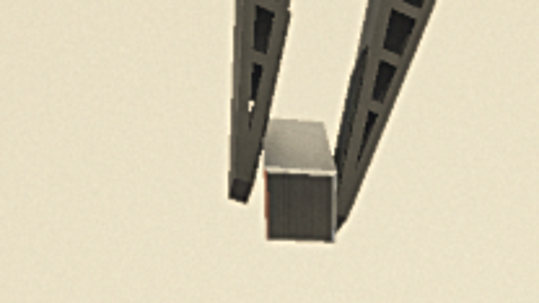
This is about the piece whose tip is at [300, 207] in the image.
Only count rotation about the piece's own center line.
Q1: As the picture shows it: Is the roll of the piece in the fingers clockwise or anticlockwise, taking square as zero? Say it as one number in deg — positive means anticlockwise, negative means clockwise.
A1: 17
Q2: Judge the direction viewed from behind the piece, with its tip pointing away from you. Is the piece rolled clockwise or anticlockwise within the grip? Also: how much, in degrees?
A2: Clockwise, 17°
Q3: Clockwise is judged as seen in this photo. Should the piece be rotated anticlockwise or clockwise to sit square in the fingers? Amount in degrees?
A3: Clockwise, 17°
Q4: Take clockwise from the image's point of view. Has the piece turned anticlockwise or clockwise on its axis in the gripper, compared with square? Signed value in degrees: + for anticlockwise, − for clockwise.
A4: 17
